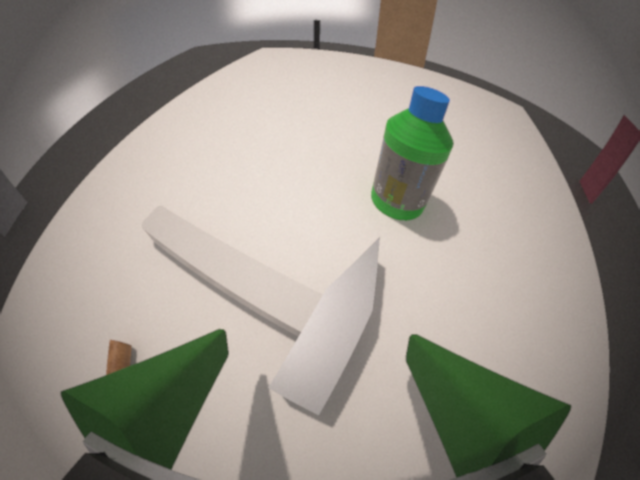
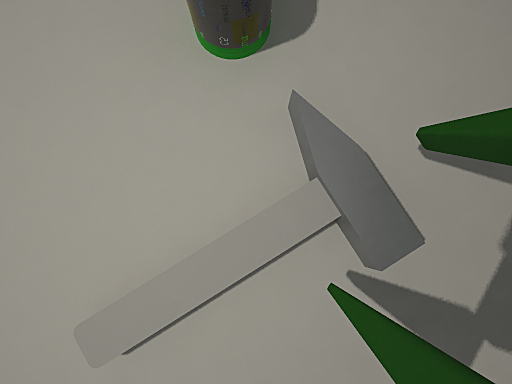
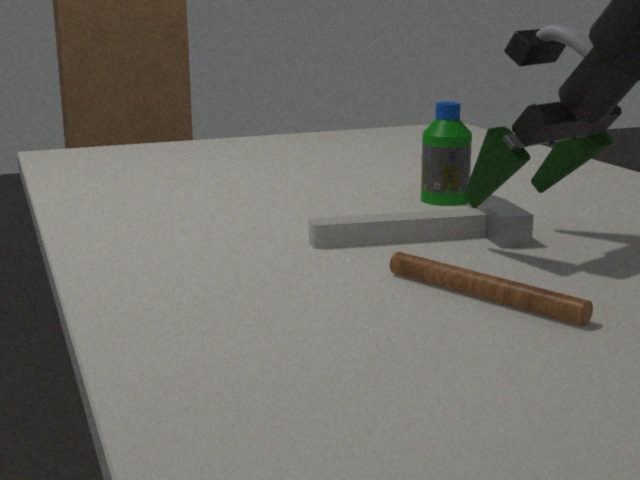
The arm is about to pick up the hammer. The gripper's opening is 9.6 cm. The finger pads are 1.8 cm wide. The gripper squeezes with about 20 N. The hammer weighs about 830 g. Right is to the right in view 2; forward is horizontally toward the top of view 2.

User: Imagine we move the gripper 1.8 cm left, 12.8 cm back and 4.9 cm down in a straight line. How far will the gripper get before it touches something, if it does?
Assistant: About 4.2 cm
